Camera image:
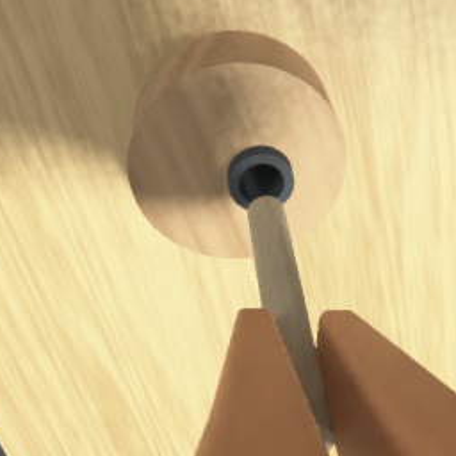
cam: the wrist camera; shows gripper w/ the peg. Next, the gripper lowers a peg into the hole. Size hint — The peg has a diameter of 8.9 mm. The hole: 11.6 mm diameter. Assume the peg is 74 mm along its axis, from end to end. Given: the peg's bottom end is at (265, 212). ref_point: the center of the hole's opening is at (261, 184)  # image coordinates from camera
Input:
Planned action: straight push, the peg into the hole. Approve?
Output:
Yes. It's lined up and straight, so push it straight in.
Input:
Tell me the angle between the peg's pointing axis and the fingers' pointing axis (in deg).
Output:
15.0
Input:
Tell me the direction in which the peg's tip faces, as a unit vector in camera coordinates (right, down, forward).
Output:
[0.03, -0.51, 0.86]
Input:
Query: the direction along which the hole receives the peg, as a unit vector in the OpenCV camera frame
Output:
[0.04, -0.51, 0.86]
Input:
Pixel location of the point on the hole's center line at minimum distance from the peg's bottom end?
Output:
(266, 209)
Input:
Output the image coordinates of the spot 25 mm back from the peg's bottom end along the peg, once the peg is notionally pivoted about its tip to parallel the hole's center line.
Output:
(276, 273)
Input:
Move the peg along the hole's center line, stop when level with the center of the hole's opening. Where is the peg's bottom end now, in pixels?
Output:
(261, 187)
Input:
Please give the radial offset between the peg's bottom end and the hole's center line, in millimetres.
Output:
0.9
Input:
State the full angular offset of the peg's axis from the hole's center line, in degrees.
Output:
0.4
